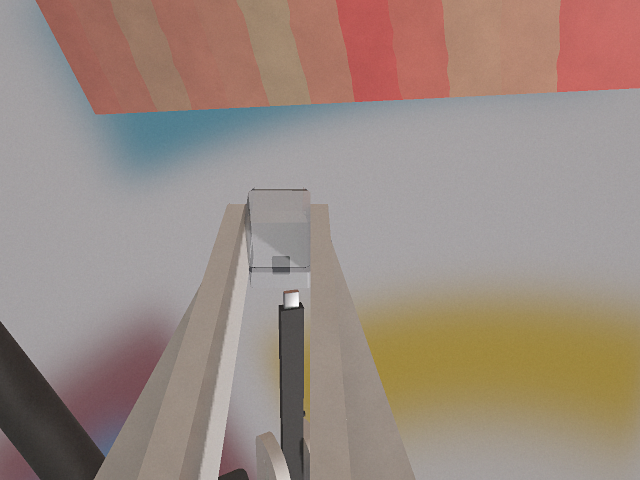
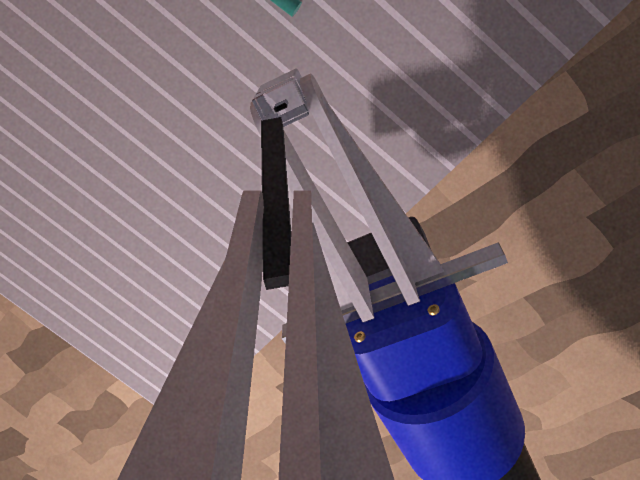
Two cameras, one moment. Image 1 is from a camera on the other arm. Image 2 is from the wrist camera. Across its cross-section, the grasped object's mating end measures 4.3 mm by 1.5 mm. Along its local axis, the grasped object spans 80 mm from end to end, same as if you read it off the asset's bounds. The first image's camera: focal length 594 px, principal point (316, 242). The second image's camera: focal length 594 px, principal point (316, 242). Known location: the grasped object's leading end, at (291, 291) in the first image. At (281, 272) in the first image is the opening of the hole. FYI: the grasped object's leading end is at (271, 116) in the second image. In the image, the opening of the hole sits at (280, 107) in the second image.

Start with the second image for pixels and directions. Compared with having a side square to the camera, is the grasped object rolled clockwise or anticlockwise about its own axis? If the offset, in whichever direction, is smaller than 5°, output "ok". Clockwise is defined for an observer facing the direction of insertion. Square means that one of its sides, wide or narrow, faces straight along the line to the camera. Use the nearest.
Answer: anticlockwise
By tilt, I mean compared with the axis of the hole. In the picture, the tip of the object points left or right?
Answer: left
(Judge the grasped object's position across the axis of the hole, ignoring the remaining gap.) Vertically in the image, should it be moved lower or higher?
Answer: Higher
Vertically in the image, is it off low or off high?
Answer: Low
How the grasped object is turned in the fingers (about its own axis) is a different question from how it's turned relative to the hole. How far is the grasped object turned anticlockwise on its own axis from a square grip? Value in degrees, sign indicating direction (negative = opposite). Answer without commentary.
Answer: 9
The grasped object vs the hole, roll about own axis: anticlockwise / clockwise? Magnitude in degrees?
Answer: clockwise, 16°
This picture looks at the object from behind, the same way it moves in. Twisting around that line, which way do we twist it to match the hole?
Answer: Counterclockwise.
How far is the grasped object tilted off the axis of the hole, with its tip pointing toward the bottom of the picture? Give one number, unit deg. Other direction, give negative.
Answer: -12
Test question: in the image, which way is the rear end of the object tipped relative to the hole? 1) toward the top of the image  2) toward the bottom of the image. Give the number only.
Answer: 2
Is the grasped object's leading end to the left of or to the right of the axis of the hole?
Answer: left
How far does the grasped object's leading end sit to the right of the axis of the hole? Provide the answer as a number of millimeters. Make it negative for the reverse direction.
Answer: -2.2
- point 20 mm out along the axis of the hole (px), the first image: (283, 322)
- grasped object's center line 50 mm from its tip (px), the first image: (291, 429)
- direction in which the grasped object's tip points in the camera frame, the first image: [0.01, -0.90, -0.44]
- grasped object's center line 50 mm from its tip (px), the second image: (275, 204)
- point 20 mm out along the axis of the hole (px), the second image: (274, 123)
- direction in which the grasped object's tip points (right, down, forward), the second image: [-0.08, -0.63, 0.78]
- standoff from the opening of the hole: 7.2 mm
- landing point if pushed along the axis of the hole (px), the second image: (274, 110)
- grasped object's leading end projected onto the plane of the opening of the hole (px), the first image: (290, 272)
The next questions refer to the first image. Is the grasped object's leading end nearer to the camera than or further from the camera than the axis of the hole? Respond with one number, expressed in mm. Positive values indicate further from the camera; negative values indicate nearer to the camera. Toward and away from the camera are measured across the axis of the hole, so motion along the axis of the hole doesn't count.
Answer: -0.2
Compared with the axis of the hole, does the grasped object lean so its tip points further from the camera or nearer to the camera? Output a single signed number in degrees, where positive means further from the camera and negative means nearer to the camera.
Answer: 14
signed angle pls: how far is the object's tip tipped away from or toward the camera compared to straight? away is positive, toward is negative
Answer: +14°
